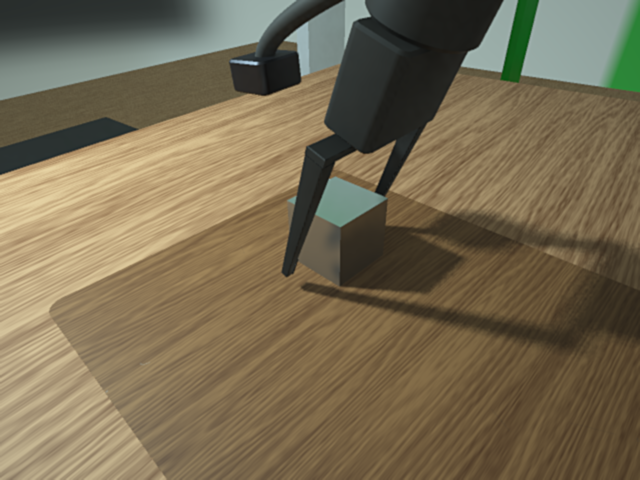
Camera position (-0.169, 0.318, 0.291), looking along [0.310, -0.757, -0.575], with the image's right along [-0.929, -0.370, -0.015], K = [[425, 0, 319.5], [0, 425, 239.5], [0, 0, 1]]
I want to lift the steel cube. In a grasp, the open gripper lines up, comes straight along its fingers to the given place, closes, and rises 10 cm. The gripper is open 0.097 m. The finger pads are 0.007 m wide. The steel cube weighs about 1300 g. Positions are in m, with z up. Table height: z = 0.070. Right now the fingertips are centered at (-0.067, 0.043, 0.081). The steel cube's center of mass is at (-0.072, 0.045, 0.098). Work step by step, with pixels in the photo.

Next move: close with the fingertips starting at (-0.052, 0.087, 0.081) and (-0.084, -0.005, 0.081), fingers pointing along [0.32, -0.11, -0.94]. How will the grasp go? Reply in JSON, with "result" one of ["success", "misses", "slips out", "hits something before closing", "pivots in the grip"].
Open fingertips: (294, 269) and (367, 218)
Their height above the table: 0.011 m
Way in: clear.
The fingers overlap it by 0.049 m from their tips.
Width at the pads: 0.056 m
Once gripped, the pads press on it head-on.
Weight: about 1300 g
Center of mass: (337, 229)
The pads can hold that.
Answer: {"result": "success"}
